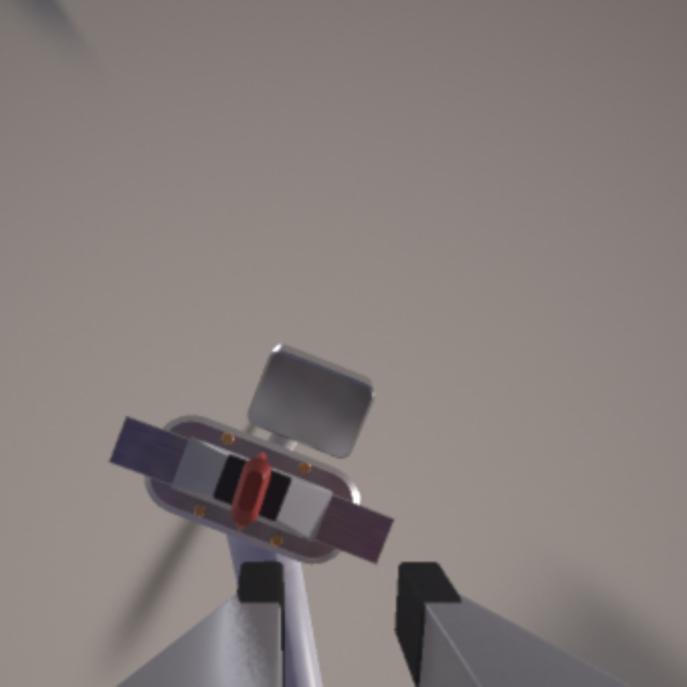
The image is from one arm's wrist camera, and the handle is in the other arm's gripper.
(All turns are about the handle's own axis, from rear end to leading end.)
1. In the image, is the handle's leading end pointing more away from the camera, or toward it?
toward
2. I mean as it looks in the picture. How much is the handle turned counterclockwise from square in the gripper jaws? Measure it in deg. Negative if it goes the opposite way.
4
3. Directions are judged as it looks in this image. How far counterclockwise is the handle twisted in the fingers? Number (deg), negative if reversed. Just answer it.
4
